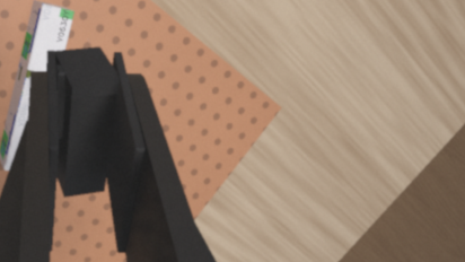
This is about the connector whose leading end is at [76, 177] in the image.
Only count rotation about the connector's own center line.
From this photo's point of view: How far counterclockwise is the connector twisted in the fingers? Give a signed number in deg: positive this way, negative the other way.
13.0

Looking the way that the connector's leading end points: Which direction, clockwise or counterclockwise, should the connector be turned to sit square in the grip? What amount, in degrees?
13.0 deg clockwise

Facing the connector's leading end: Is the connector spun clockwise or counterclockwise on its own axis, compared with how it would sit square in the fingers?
clockwise
